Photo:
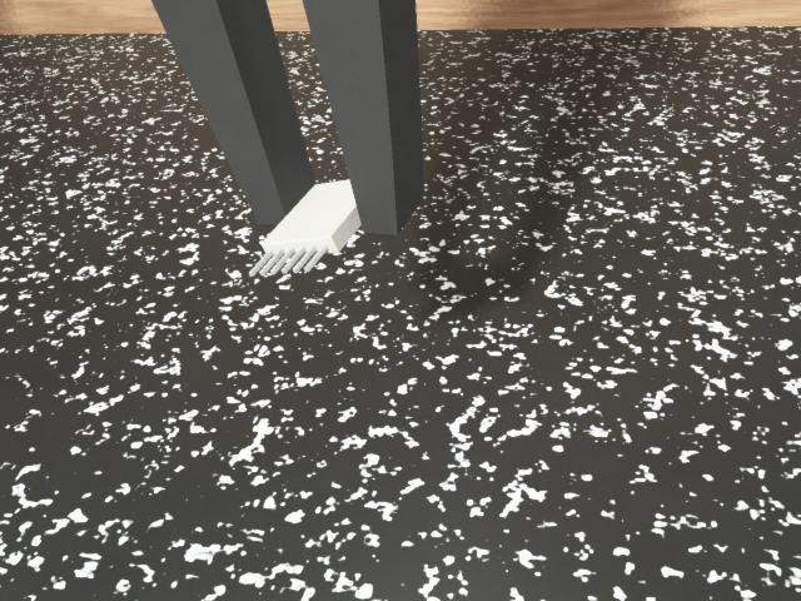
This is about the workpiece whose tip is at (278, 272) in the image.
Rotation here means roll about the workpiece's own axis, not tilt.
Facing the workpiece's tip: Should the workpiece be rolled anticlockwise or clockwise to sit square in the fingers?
clockwise

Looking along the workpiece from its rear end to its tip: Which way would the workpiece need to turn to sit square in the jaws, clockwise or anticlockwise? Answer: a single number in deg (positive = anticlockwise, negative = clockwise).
11.2
